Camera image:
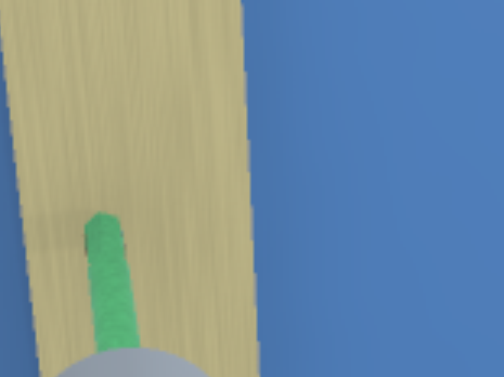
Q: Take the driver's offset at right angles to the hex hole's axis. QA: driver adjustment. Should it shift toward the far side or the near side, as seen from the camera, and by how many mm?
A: Far side, 2 mm
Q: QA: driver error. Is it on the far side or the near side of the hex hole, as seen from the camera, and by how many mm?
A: Near side, 2 mm
